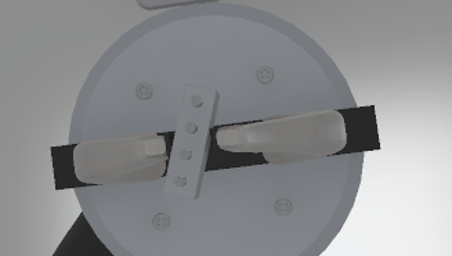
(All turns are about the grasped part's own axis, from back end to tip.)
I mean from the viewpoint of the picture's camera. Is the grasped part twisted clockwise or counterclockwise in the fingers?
Clockwise

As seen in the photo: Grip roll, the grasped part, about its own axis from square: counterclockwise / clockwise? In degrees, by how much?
Clockwise, 19°
